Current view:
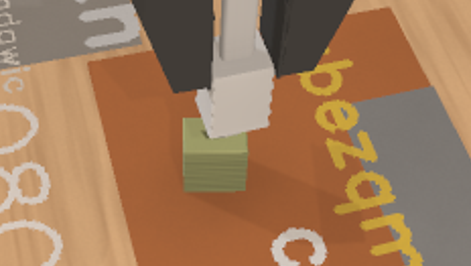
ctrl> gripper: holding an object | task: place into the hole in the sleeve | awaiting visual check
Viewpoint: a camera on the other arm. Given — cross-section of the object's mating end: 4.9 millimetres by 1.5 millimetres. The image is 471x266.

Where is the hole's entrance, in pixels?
x=215, y=134

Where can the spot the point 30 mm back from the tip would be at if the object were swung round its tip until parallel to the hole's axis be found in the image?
x=236, y=28

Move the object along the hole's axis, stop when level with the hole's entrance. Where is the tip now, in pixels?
x=228, y=158

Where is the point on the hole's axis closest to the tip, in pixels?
x=216, y=107

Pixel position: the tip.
x=230, y=133

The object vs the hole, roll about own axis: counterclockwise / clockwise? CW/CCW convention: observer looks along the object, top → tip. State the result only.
Counterclockwise

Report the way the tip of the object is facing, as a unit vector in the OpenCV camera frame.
[-0.04, 0.70, 0.71]

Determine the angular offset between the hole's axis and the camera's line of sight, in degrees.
36.9°

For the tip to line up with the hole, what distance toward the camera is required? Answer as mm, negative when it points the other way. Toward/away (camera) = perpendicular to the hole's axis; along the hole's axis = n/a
-6.0

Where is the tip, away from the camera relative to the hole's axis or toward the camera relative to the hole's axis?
Toward
